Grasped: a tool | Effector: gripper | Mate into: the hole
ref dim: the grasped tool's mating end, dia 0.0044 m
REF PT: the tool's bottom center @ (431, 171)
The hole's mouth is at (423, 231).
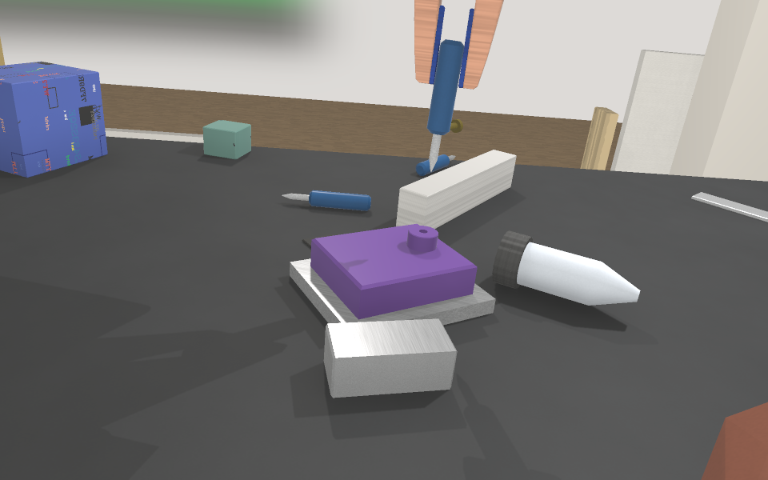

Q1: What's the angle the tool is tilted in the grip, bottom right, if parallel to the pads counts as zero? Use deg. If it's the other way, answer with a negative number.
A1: -2

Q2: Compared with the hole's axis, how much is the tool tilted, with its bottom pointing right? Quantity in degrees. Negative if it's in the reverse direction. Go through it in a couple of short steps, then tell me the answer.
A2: Bottom at (431, 171)
50 mm back along its center line: (447, 72)
If it were straight, that would be at (443, 72)
The difference has a component of 4.3 px right
At about 2.07 px/mm, that's 4.3 / 2.07 = 2.1 mm
Its back end leans asin(2.1 / 50) = 2° that way, so its bottom points left
Answer: -2
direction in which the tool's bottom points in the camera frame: [-0.14, 0.93, 0.35]
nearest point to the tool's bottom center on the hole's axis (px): (430, 171)
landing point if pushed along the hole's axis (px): (423, 231)
